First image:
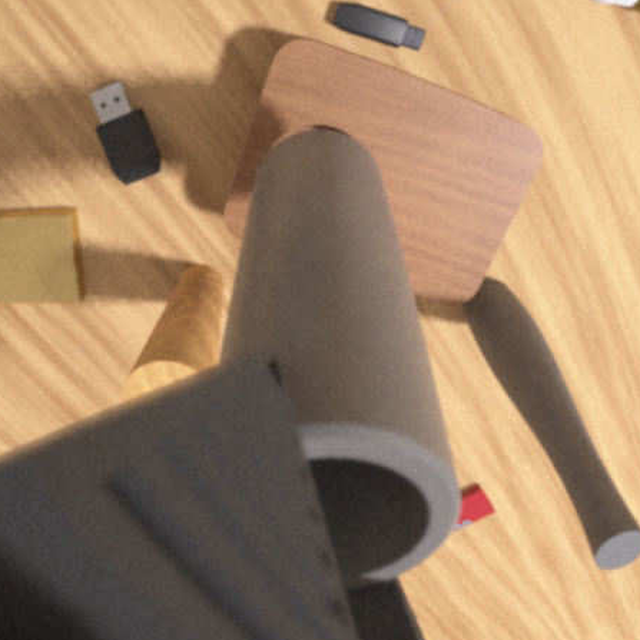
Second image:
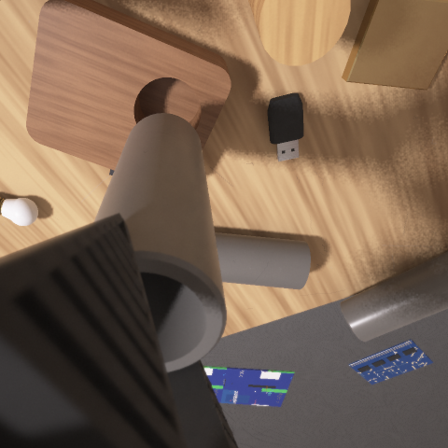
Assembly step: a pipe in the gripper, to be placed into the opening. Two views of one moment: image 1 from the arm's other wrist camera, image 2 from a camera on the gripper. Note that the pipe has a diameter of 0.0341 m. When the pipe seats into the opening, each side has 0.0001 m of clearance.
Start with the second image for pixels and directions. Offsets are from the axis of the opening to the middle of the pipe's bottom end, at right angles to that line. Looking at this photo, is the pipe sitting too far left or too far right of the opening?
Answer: It's sitting too far right.
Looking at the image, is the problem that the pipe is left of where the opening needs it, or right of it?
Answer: It's right of it.
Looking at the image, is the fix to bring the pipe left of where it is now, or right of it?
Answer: The fix is to bring it left.
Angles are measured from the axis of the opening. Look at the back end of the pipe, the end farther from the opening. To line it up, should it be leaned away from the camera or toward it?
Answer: Away
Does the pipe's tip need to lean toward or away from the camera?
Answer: It needs to lean toward the camera.
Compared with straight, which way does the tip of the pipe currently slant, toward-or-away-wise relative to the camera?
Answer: Away from the camera
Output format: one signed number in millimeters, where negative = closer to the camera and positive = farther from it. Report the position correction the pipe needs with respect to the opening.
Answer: -5
